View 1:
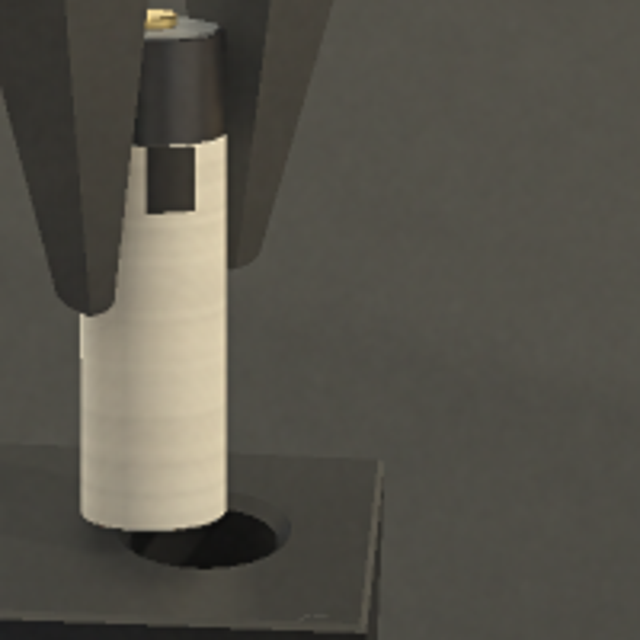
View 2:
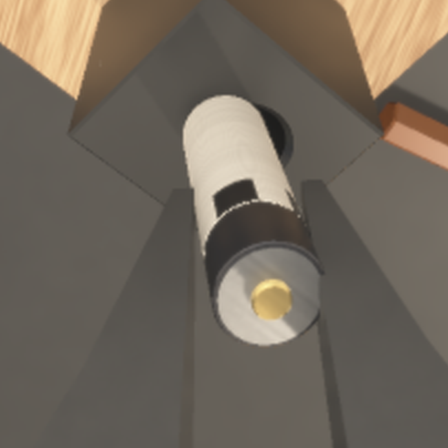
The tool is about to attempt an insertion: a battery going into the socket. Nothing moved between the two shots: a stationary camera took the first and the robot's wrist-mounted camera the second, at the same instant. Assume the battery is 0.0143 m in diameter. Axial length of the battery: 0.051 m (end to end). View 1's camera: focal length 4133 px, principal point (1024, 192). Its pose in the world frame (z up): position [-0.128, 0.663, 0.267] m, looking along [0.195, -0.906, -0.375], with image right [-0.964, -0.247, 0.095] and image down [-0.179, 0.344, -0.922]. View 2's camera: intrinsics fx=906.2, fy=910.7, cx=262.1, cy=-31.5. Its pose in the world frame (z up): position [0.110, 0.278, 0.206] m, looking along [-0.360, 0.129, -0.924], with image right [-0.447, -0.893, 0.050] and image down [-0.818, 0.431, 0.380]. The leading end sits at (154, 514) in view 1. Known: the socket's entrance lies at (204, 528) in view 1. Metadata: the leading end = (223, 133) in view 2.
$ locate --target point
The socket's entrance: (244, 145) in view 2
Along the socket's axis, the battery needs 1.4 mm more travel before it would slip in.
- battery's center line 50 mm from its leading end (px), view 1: (152, 26)
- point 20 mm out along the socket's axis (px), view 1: (208, 349)
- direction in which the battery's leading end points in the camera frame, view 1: [-0.04, 0.98, 0.20]
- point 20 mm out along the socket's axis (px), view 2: (248, 217)
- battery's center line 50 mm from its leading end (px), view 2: (270, 297)
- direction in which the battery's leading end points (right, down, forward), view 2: [-0.15, -0.22, 0.96]
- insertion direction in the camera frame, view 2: [-0.05, -0.38, 0.92]
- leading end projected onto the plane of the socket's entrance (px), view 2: (223, 129)
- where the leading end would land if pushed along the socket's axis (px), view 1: (153, 526)

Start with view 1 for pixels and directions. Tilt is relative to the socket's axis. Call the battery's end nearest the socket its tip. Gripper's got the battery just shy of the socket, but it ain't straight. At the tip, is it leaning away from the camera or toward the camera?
Toward

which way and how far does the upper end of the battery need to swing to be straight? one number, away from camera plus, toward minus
-11°
